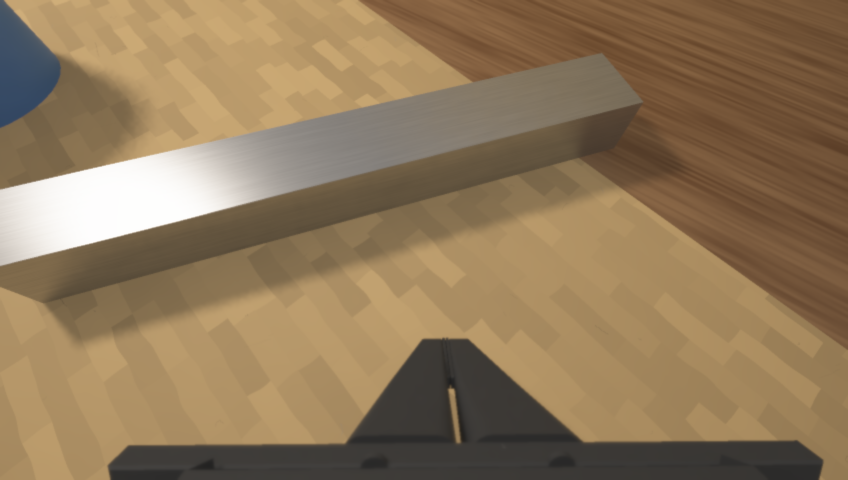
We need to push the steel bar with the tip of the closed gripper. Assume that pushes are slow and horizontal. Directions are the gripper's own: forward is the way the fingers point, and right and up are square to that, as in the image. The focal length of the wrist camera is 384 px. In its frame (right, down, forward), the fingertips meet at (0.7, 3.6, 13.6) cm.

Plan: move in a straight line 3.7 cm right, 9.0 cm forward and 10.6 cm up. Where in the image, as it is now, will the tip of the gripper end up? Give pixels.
(506, 76)

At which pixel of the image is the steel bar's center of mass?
(347, 167)

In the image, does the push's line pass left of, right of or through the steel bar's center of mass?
Right of it

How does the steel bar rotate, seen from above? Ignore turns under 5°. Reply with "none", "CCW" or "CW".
CCW

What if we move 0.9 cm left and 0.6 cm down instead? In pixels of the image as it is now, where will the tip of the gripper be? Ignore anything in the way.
(418, 358)
